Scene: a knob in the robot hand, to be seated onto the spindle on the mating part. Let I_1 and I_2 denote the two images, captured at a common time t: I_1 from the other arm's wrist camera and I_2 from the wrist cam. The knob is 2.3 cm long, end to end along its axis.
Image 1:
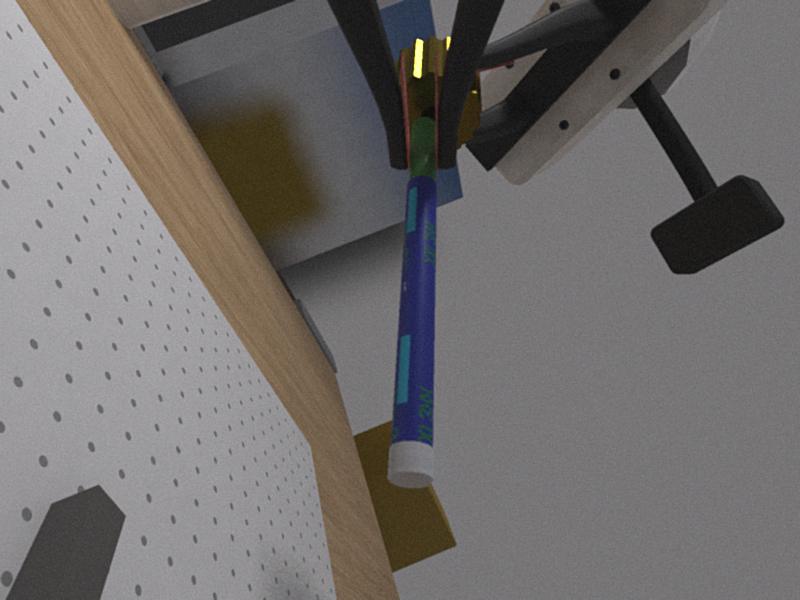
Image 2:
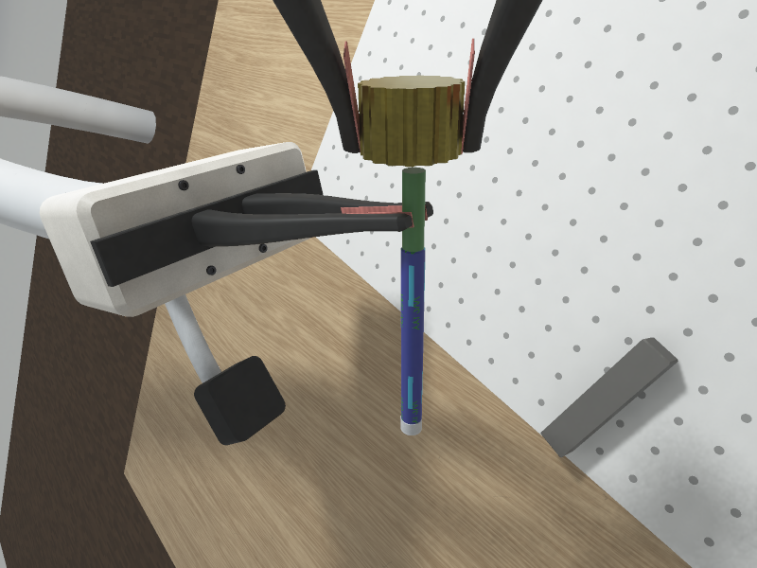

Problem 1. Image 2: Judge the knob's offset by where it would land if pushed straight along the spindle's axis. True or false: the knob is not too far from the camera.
True

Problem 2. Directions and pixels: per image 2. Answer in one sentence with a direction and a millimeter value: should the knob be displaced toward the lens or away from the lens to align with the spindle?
It should be displaced 3 mm away from the lens.
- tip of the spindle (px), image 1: [424, 127]
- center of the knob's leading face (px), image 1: [433, 116]
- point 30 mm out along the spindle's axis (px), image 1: [426, 77]
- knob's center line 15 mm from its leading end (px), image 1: [434, 91]
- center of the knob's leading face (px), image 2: [410, 153]
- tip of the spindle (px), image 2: [413, 170]
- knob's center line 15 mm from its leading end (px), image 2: [410, 106]
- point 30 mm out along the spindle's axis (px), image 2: [414, 78]
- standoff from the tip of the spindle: 7 mm
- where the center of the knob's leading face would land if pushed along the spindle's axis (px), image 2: [410, 172]
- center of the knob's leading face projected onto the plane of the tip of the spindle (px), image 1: [433, 128]
